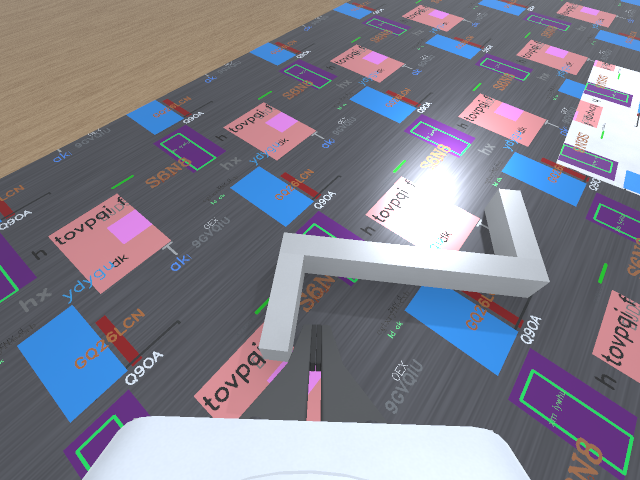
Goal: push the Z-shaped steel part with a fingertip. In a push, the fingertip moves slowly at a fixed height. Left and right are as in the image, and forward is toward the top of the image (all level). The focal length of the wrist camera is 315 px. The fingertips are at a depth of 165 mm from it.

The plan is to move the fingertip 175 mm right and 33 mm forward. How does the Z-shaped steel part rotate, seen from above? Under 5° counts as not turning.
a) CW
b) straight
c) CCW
b

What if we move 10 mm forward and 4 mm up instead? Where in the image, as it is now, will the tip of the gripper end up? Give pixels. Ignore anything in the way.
[316, 307]

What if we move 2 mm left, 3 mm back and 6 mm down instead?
[312, 336]
